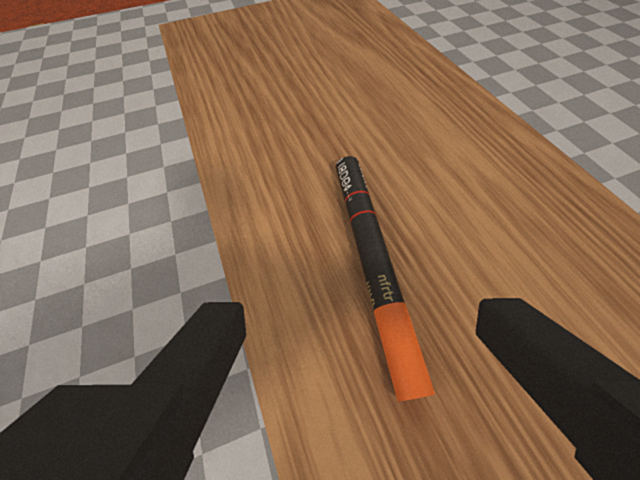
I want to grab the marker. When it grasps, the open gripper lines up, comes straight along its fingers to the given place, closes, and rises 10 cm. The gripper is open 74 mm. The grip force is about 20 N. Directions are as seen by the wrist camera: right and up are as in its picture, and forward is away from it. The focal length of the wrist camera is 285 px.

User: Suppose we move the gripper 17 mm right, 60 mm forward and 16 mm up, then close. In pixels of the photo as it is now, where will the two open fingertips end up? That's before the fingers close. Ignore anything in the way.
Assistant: (306, 259) and (445, 257)

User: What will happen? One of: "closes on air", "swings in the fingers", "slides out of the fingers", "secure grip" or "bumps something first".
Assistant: secure grip

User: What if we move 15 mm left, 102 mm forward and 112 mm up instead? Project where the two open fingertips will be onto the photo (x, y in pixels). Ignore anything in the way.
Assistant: (262, 113) and (371, 110)
